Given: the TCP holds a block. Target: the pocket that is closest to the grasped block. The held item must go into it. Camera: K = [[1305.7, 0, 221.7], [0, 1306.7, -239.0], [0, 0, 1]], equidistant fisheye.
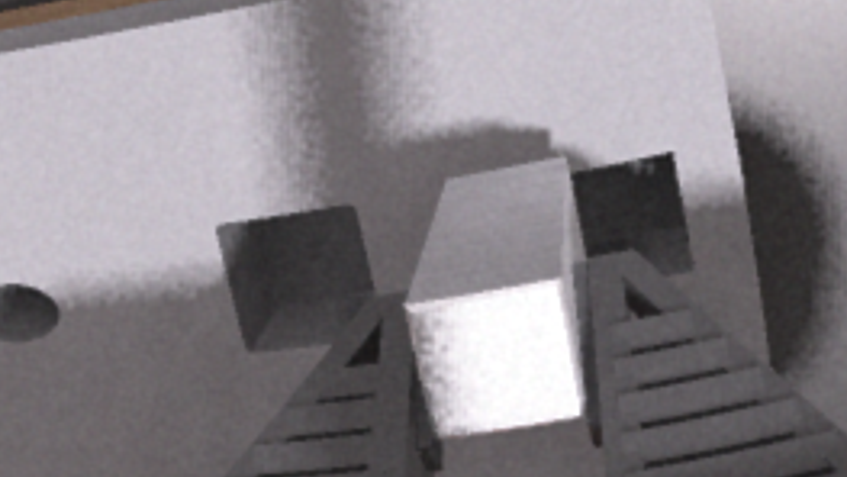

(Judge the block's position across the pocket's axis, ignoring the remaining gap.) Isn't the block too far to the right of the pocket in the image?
No
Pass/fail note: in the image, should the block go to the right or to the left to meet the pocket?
To the right
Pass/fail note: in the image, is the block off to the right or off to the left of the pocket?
Off to the left
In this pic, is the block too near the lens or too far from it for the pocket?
Too near
